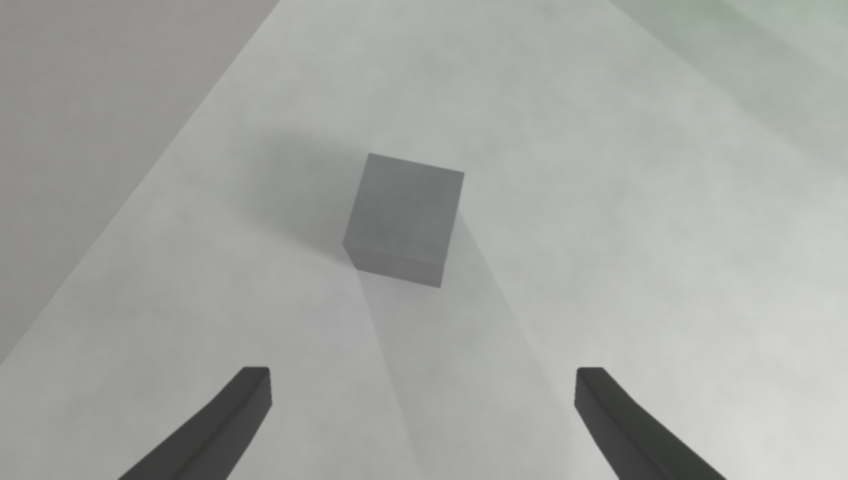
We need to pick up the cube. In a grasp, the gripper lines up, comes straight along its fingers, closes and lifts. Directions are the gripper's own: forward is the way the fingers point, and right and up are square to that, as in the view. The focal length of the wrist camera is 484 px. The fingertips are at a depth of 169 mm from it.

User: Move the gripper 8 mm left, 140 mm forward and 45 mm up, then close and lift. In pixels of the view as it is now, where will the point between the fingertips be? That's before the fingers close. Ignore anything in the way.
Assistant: (409, 204)

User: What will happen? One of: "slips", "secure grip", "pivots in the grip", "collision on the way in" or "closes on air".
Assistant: secure grip
